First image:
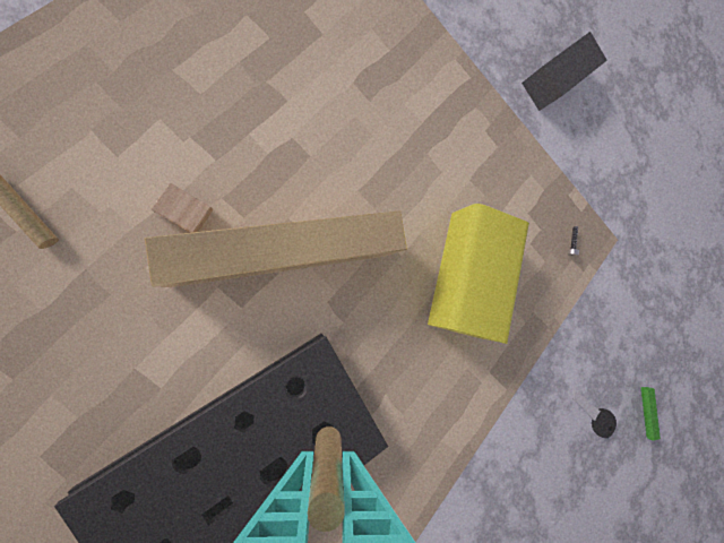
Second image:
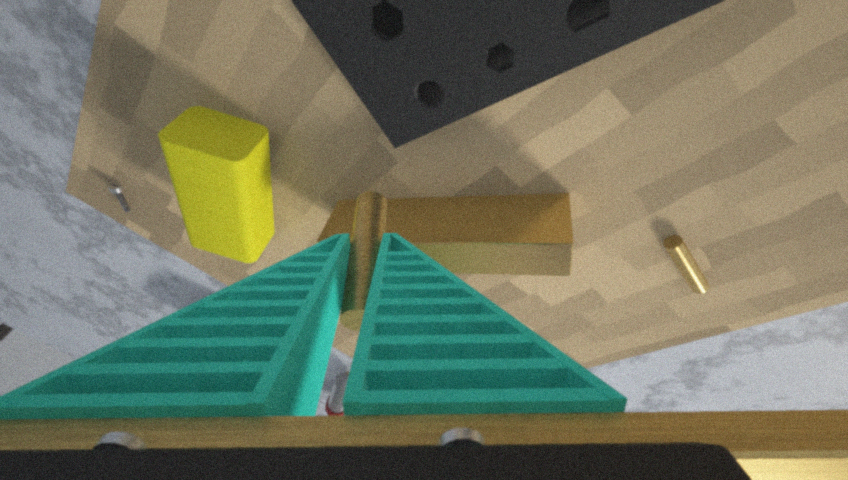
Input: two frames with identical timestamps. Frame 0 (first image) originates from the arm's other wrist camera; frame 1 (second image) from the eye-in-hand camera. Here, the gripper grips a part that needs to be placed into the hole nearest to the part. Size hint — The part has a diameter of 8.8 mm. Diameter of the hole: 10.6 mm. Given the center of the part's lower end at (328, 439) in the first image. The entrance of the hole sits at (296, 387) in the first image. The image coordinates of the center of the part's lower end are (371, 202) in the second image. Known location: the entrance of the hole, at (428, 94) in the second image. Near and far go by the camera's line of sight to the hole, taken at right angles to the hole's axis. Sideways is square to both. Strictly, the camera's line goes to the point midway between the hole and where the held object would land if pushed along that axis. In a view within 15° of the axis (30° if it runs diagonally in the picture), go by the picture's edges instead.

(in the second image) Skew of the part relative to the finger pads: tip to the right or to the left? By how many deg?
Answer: 0°

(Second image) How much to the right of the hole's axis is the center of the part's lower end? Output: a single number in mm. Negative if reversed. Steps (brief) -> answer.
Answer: Tip at (371, 202), hole at (428, 94)
Gap along the axis ≈ 69.0 mm
Pushed straight in, it lands at (419, 93)
Its miss has a component of 9.1 px to the left
Scale that way ≈ 2.49 px/mm
Offset = 9.1 / 2.49 = 3.7 mm
So: -3.7

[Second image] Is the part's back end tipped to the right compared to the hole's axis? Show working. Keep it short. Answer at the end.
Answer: Tip at (371, 202)
30 mm back along its center line: (363, 285)
If it were straight, that would be at (336, 283)
The difference has a component of 25.2 px to the right
At about 4.21 px/mm, that's 25.2 / 4.21 = 6.0 mm
Its back end leans asin(6.0 / 30) = 12° that way, so its tip points to the left
So: Yes

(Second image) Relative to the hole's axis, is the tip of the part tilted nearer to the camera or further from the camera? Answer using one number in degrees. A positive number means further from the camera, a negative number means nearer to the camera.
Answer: 4

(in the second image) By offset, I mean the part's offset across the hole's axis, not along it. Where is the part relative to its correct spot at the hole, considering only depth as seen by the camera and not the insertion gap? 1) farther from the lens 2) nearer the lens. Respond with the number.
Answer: 1
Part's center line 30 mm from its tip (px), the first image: (326, 488)
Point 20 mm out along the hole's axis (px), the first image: (300, 398)
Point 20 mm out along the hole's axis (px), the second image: (419, 119)
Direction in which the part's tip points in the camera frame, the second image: [-0.01, -0.71, 0.70]
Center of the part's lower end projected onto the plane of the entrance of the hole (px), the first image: (303, 387)

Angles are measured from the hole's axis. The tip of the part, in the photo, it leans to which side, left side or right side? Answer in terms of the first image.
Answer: right
